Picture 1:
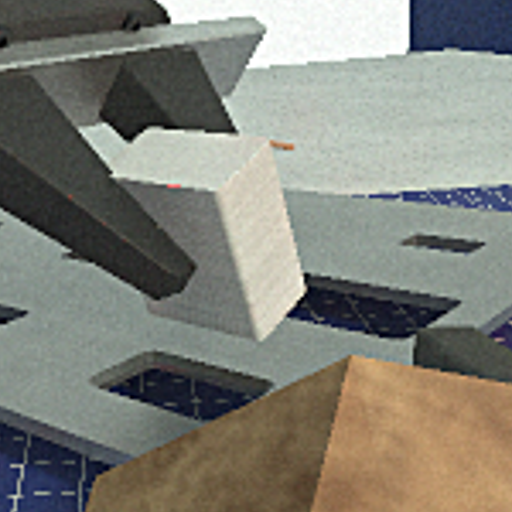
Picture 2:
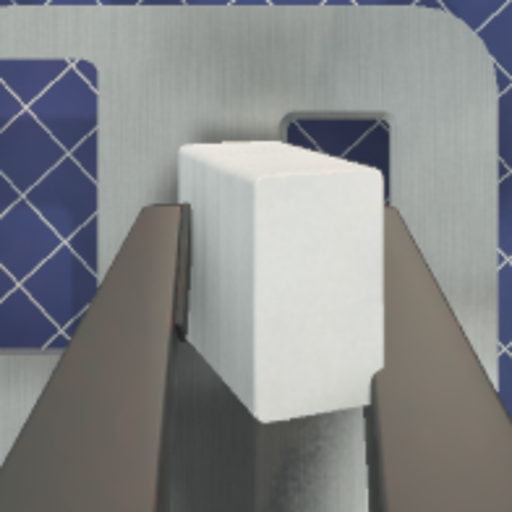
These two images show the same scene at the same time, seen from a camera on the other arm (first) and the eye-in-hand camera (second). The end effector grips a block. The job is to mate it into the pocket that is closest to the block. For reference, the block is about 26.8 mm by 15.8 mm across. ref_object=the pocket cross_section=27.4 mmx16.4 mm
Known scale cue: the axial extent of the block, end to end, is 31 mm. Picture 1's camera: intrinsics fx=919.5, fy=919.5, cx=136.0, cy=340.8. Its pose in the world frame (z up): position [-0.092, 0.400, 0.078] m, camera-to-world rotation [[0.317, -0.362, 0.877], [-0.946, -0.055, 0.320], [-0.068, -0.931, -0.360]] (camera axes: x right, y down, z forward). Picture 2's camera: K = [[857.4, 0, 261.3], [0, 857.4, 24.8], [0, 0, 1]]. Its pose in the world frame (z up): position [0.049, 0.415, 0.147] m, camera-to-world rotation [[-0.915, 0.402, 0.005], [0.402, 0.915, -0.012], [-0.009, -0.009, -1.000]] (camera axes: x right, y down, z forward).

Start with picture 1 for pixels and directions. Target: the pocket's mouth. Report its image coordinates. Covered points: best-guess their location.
[178, 382]
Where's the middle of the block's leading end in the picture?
[225, 301]
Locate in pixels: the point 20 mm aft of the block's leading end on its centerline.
[197, 212]
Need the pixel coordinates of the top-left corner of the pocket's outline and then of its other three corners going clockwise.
[91, 381], [151, 352], [269, 384], [211, 419]
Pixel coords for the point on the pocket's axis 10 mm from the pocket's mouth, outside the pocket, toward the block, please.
[175, 330]
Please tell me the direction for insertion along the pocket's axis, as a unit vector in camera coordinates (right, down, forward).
[0.07, 0.93, 0.36]
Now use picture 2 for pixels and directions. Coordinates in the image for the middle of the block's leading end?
[230, 234]
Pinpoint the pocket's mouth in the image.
[339, 207]
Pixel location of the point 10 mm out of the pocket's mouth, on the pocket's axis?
[345, 221]
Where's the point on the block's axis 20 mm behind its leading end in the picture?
[283, 268]
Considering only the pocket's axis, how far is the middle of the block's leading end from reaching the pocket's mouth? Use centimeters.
0.99 cm
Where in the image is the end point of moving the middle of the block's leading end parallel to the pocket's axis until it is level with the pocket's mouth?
[233, 220]
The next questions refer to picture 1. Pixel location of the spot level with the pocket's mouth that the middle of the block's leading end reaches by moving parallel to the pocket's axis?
[227, 350]
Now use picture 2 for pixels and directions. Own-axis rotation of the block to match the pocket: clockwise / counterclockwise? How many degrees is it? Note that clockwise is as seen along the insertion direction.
0.1 deg counterclockwise
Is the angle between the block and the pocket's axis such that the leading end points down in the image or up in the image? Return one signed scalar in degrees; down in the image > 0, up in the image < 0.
0.7
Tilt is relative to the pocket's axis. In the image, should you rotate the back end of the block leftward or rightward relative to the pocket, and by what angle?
Leftward, 21.6°
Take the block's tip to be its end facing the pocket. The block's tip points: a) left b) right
a
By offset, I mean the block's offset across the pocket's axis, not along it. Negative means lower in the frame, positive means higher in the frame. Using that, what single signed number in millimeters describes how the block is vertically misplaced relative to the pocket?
-2.0 mm
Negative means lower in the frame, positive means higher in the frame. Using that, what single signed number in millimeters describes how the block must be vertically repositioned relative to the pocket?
+2.0 mm
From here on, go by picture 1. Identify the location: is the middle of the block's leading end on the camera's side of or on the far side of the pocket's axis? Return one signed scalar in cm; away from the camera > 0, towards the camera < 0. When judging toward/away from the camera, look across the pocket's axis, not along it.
1.41
